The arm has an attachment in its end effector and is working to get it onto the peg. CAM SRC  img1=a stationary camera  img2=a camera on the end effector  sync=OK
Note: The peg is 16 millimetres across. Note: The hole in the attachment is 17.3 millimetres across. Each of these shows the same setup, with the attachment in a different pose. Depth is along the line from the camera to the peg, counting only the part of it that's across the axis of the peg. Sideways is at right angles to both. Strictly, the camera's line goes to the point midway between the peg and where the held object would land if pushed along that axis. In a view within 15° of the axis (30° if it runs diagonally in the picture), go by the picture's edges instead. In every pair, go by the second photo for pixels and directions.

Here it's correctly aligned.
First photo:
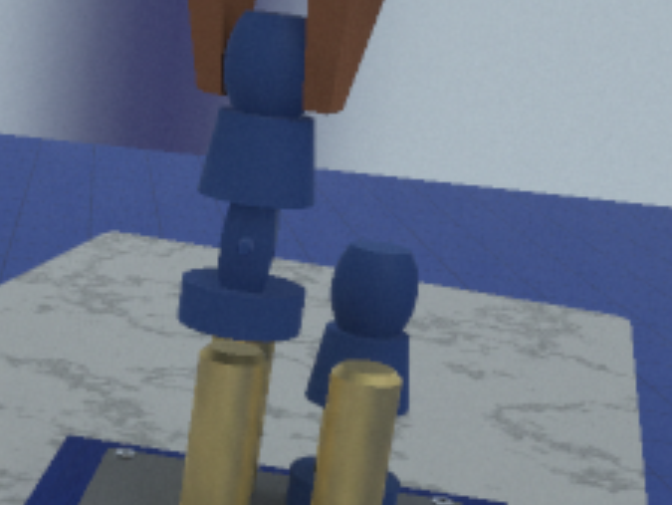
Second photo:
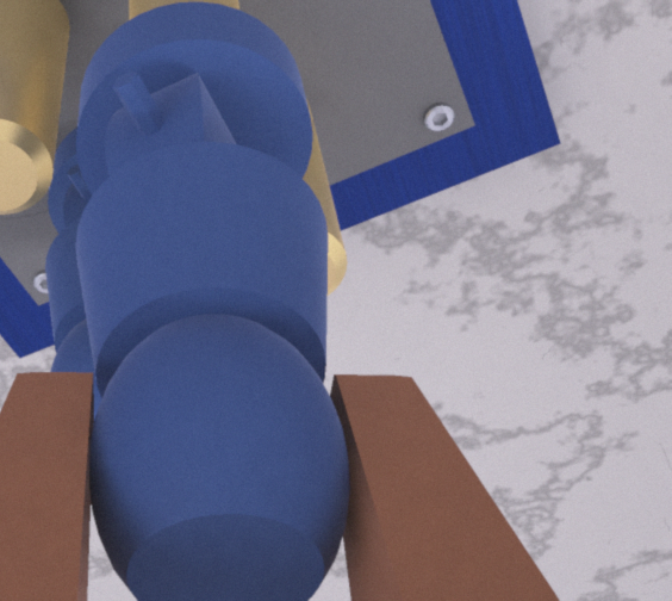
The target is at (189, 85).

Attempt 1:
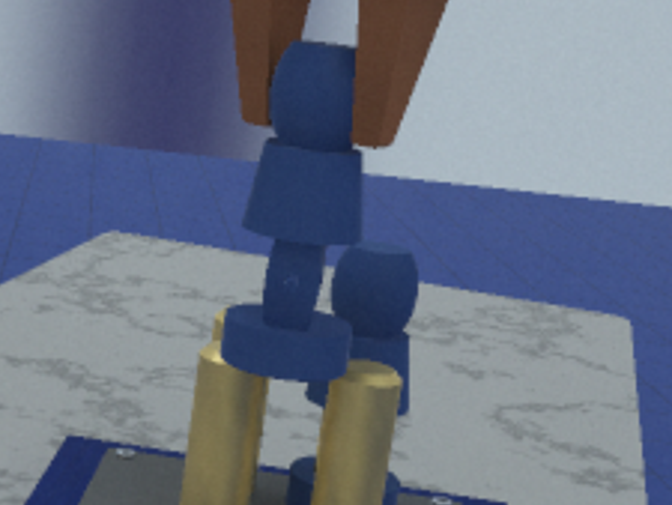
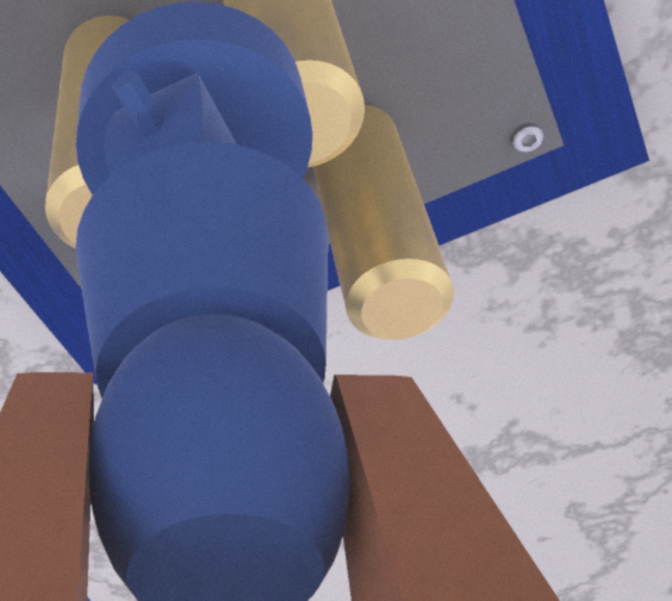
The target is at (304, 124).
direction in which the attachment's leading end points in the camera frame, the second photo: [0.00, -0.65, 0.76]

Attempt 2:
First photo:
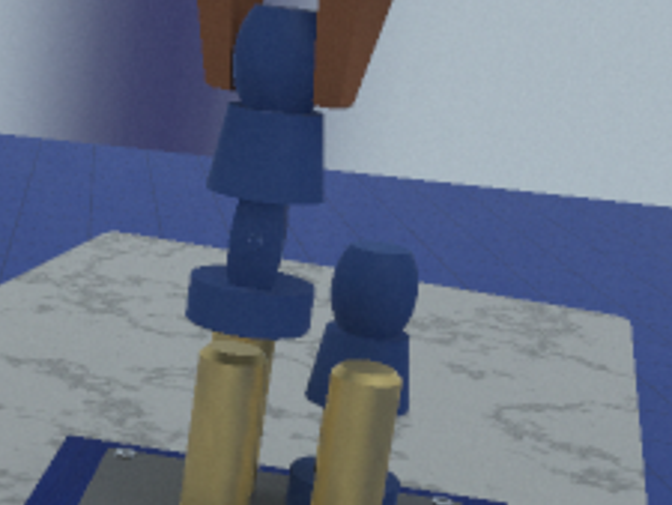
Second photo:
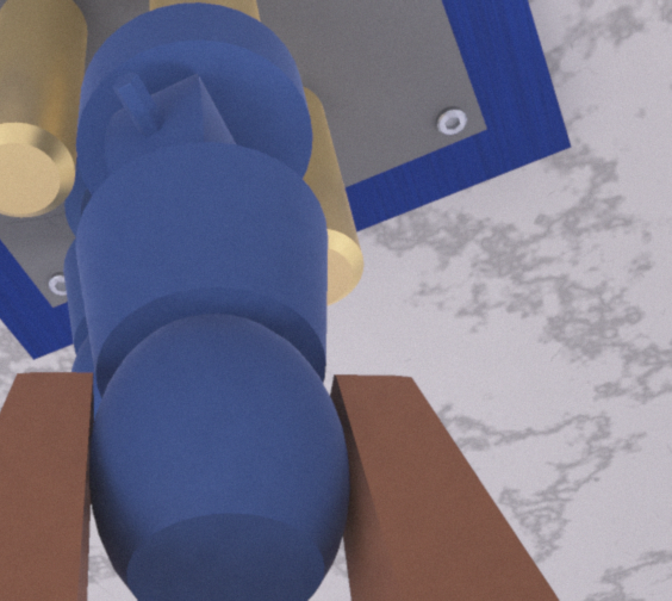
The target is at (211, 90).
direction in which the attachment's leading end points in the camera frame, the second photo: [0.00, -0.65, 0.76]

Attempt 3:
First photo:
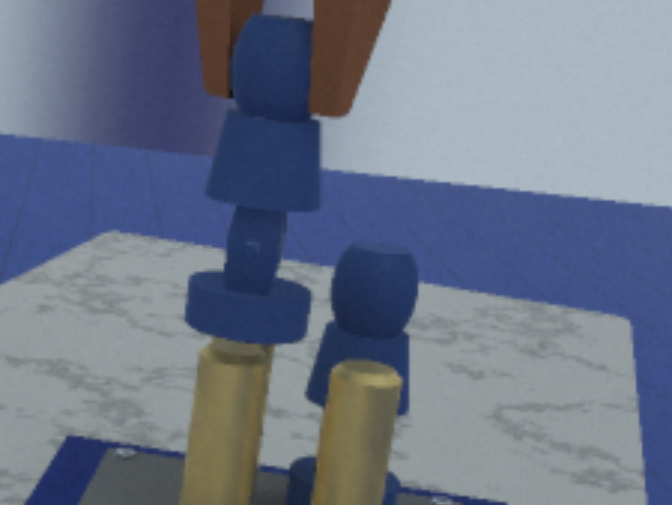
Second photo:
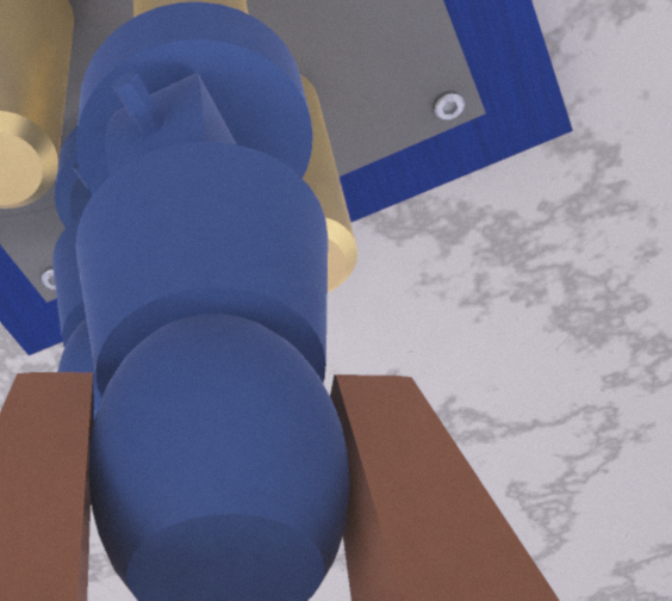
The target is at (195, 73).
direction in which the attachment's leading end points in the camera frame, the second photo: [0.00, -0.65, 0.76]

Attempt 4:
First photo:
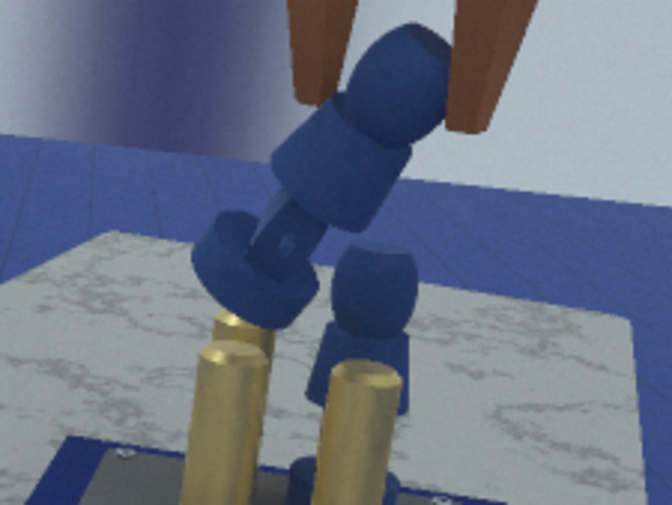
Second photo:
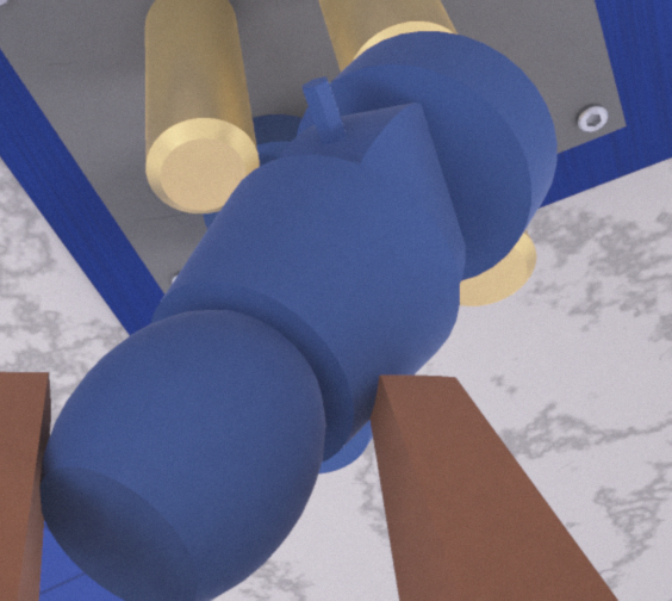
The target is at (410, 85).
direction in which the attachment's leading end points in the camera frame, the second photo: [0.54, -0.54, 0.64]

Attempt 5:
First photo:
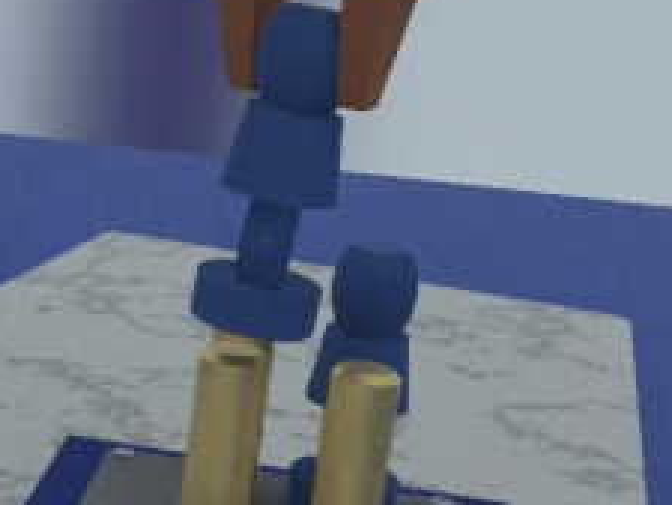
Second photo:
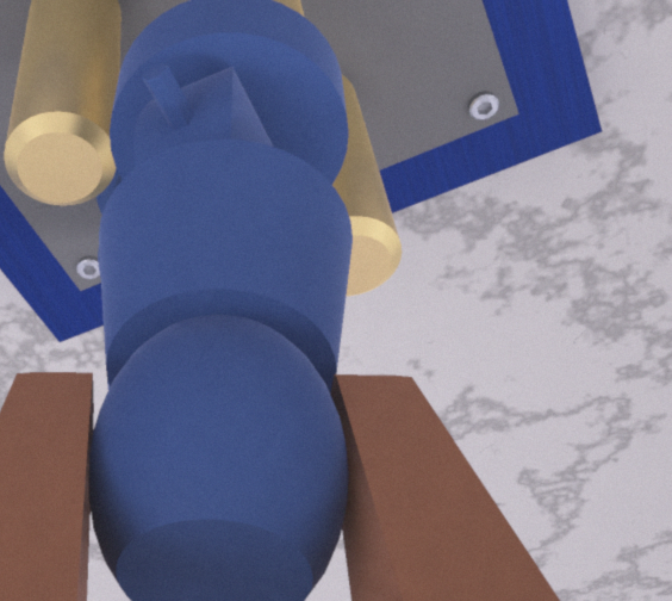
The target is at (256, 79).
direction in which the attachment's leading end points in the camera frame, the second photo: [0.08, -0.67, 0.74]
